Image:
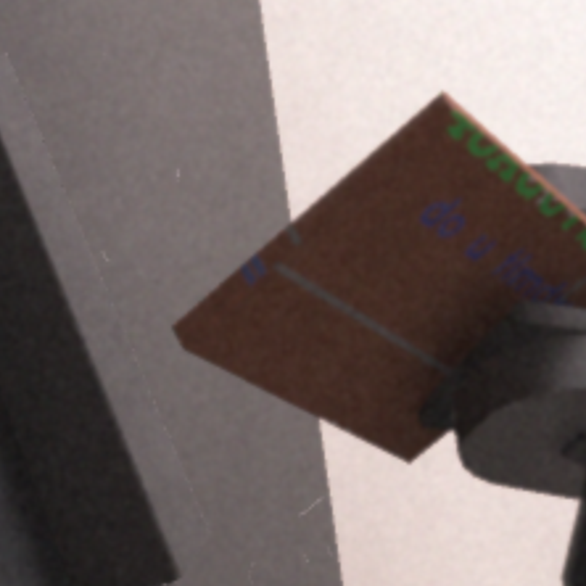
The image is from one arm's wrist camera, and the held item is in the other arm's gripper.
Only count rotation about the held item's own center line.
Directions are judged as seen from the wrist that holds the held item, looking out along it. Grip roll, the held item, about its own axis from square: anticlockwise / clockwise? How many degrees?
Clockwise, 20°

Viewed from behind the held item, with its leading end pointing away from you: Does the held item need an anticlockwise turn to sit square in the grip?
Yes

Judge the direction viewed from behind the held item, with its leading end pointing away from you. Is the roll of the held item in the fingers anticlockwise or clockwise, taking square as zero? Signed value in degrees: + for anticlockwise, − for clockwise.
-20

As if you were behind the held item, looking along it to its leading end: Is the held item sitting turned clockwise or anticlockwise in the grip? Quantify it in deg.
Clockwise, 20°
